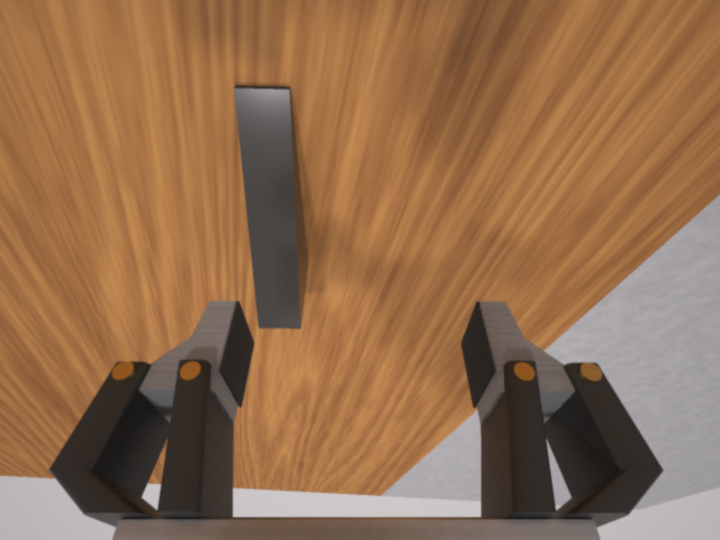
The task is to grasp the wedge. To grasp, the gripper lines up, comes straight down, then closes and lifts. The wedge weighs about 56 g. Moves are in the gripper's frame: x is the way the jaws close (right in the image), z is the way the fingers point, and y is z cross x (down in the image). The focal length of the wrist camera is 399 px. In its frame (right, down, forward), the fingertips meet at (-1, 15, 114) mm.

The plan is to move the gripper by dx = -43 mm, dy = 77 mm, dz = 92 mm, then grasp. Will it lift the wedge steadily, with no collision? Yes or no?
Yes

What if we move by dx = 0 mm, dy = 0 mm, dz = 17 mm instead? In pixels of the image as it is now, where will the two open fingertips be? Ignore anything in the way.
(257, 277) and (458, 277)

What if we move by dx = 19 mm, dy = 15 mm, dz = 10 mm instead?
(321, 323) and (511, 323)
